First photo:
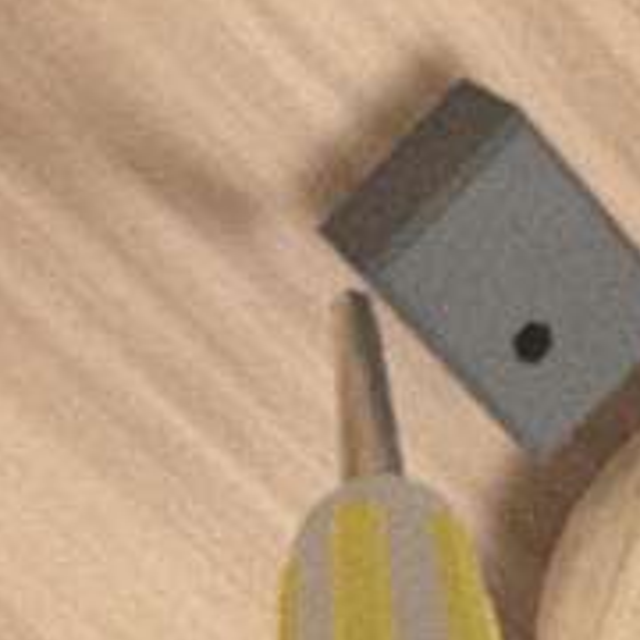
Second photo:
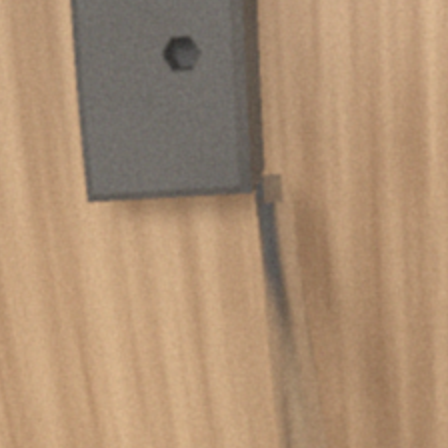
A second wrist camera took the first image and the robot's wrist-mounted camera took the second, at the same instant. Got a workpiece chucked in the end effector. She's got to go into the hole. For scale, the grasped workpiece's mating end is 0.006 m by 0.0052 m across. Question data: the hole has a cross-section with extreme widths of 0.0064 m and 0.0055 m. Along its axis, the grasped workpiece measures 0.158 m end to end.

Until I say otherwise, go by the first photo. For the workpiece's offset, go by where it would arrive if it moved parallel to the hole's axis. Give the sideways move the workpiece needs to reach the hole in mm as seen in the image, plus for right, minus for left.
+26 mm
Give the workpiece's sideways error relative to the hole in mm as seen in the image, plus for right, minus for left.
-26 mm
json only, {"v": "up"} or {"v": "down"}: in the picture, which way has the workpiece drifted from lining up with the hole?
{"v": "up"}
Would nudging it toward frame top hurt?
Yes
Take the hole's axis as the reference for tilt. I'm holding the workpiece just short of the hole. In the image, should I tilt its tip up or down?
Up
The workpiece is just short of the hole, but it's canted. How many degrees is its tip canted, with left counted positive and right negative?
-17°
